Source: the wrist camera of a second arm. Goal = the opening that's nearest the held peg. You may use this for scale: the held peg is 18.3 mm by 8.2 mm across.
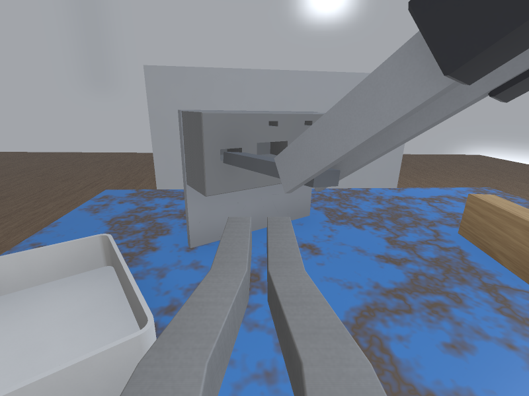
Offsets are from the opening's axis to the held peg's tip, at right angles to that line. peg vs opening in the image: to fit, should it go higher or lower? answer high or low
high
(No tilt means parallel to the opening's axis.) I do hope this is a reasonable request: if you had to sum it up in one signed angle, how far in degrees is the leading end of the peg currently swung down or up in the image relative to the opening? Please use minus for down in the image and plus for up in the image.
-2°
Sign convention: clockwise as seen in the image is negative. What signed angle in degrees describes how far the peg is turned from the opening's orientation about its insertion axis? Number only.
-6
